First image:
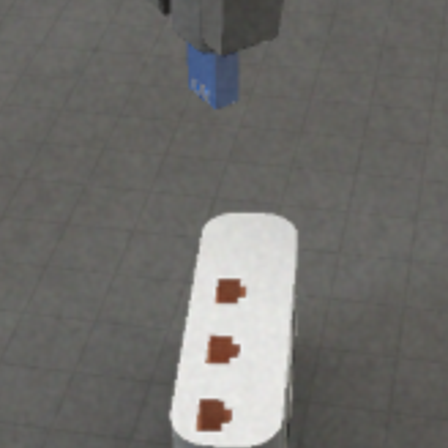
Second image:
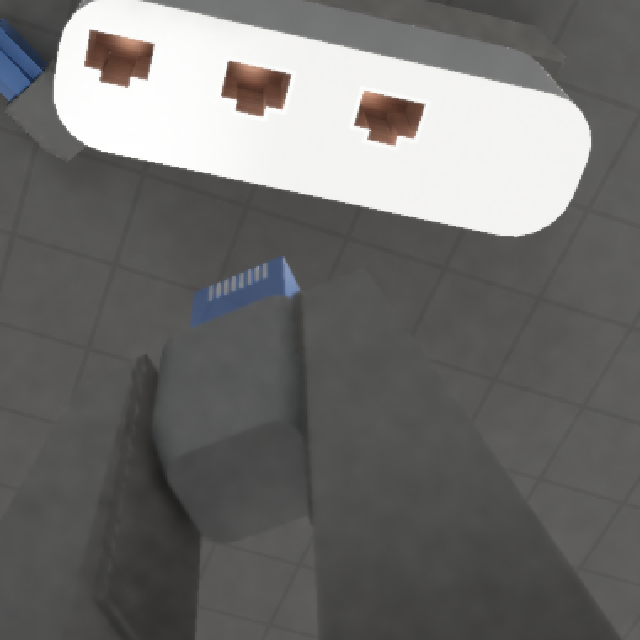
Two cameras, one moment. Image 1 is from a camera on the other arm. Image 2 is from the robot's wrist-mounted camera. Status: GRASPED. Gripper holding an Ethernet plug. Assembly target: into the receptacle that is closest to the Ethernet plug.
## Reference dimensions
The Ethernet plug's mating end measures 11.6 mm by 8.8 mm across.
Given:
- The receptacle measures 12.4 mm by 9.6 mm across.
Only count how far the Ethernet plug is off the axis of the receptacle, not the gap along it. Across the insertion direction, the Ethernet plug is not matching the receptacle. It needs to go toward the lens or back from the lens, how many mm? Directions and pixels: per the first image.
Back from the lens, 0.9 mm.

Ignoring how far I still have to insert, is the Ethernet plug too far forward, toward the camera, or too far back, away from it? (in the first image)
It's too far forward.

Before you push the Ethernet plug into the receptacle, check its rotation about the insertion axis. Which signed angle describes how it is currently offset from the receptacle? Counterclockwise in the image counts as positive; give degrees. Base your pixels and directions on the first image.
+38°

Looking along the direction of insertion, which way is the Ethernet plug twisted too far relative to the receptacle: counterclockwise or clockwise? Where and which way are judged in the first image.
counterclockwise
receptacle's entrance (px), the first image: [219, 349]
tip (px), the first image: [214, 95]
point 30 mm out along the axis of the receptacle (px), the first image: [216, 267]
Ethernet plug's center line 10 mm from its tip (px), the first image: [212, 55]
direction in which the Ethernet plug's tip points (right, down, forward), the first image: [0.01, 0.67, 0.74]
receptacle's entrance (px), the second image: [255, 85]
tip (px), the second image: [250, 295]
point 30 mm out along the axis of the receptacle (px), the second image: [256, 140]
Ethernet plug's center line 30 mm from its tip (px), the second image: [249, 451]
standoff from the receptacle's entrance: 81.2 mm
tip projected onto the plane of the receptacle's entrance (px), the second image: [250, 88]
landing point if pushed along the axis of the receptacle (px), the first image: [222, 351]
